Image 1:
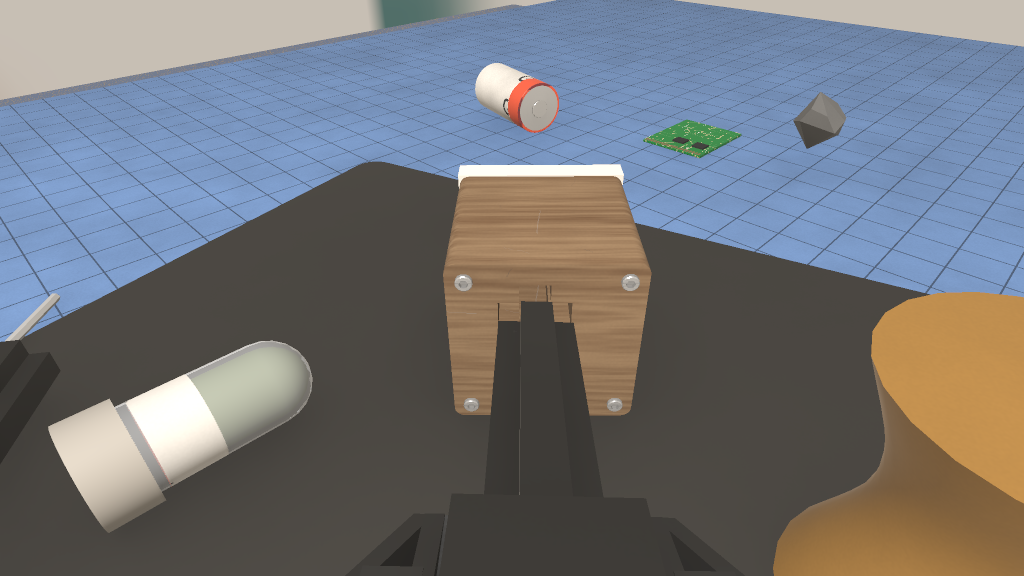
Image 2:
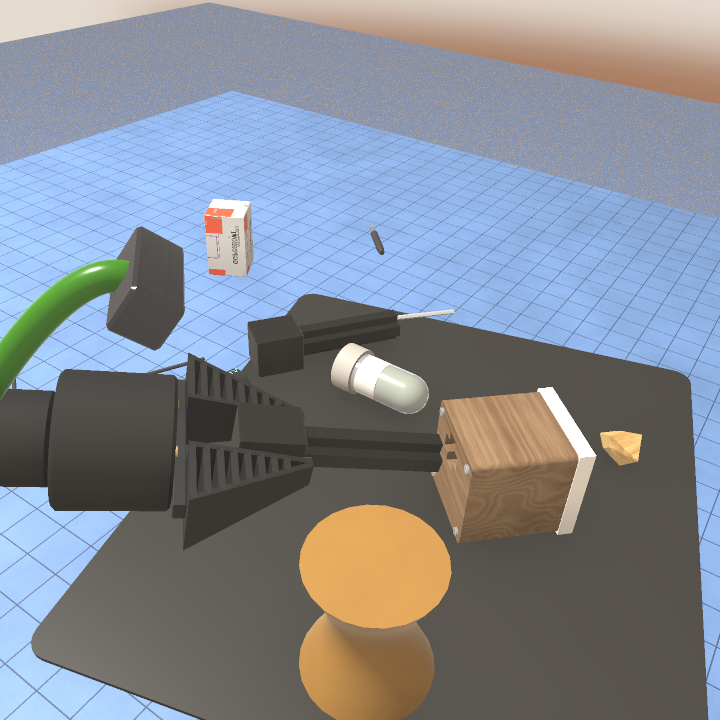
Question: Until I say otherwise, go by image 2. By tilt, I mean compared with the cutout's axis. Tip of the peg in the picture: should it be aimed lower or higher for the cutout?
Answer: higher
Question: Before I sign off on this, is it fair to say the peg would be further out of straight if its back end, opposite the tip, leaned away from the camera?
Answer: No
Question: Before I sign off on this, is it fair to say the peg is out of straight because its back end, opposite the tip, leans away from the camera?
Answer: No
